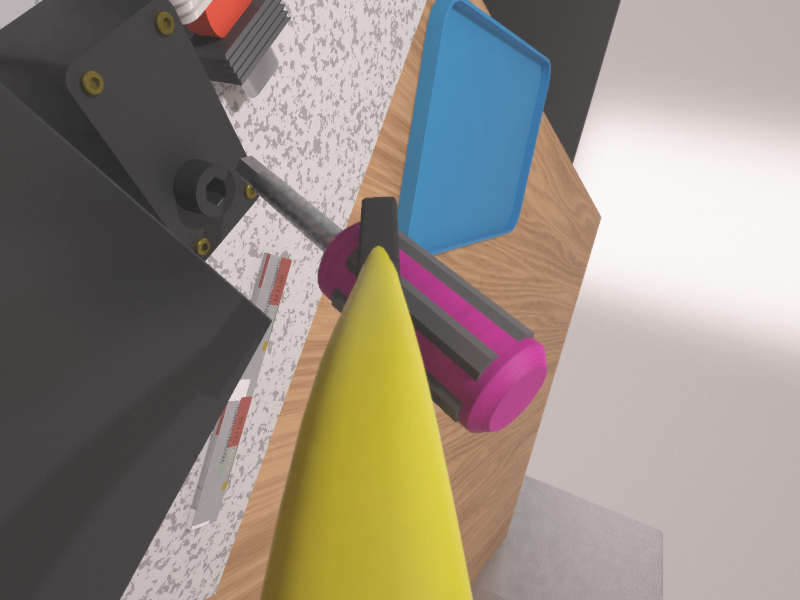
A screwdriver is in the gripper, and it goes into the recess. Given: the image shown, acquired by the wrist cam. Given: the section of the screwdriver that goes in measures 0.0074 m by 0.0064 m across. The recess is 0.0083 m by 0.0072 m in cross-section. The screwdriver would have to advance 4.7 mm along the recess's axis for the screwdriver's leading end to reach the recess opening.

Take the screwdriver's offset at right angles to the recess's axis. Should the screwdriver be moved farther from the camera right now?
No
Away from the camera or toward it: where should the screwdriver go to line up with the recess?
Toward it
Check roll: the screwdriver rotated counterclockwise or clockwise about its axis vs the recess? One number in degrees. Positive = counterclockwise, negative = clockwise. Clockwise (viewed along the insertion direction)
-20
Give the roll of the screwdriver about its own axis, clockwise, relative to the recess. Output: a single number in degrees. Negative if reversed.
+20
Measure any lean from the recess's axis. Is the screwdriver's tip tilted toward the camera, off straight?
No.
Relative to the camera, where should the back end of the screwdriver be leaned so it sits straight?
Away from the camera
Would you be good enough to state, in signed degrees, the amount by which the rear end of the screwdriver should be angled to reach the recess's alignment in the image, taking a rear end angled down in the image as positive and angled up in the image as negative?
-18°
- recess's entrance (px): x=216, y=191
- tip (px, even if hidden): x=245, y=166
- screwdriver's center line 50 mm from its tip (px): x=351, y=256
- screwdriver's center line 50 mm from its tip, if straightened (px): x=396, y=201
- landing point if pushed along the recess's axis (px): x=233, y=163
